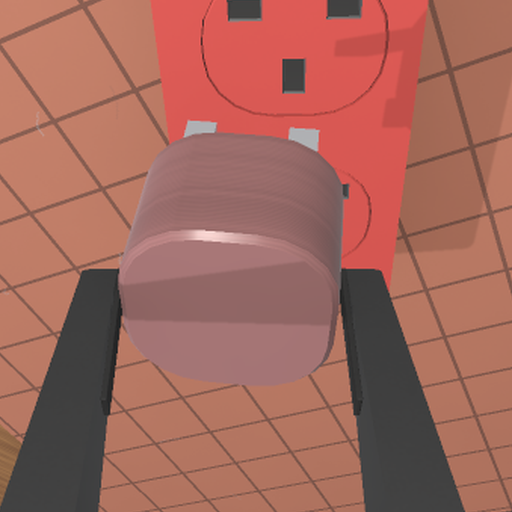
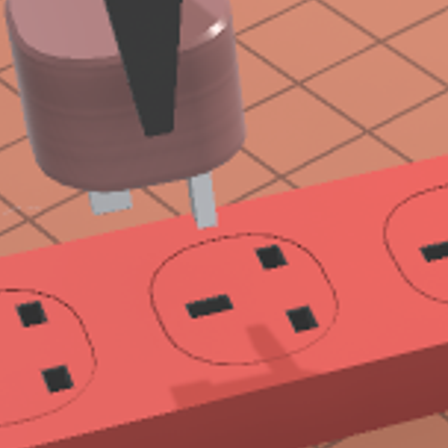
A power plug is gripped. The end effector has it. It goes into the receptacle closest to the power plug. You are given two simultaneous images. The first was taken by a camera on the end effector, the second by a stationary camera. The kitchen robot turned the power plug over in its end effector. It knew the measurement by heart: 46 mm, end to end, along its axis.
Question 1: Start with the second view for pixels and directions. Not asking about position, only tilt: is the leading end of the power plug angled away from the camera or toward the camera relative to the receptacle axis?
toward

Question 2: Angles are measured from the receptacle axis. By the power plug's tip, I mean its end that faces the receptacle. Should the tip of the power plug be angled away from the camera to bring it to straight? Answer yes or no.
yes

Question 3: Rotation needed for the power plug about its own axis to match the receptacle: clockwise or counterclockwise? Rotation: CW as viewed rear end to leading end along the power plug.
counterclockwise

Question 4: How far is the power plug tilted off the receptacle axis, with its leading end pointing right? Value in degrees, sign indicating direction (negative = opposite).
+1

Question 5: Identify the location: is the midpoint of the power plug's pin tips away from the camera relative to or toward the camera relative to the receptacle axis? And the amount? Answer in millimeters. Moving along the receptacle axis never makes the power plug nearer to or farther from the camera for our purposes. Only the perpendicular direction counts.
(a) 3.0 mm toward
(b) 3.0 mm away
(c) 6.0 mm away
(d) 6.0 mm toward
c

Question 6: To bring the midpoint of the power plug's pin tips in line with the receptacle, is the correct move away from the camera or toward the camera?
toward
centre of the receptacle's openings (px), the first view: (294, 47)
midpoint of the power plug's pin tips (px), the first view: (252, 166)
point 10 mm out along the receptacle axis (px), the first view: (294, 71)
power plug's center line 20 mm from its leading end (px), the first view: (242, 225)
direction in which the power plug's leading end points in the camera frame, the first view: [0.12, -0.74, 0.66]
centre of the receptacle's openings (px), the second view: (243, 298)
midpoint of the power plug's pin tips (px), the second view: (147, 200)
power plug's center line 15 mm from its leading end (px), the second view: (138, 138)
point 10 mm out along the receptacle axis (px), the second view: (239, 261)
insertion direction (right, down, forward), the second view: [-0.03, 0.69, 0.72]
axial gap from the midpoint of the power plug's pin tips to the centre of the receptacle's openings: 23.4 mm
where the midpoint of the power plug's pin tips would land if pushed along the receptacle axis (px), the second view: (159, 288)
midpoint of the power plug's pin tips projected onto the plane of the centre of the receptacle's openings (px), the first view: (255, 106)
